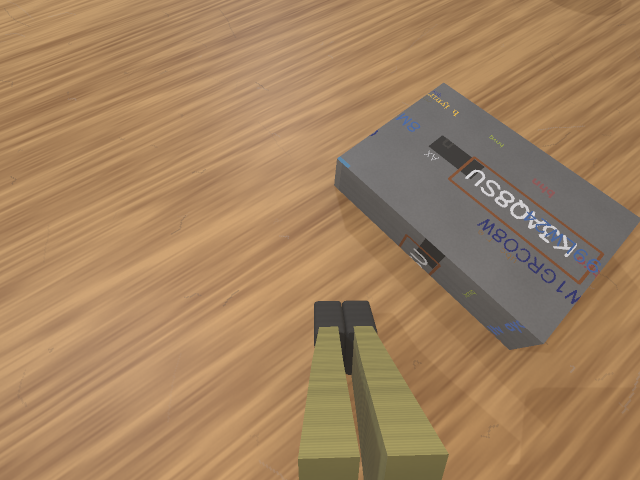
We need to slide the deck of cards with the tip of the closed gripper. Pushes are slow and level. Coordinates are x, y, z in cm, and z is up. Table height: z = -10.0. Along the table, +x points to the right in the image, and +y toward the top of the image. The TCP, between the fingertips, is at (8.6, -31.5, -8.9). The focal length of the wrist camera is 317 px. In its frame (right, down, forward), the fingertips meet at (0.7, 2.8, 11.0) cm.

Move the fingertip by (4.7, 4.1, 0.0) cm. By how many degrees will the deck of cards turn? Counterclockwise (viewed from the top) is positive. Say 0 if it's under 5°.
0

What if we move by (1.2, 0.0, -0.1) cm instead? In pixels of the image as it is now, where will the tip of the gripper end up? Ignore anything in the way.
(373, 322)
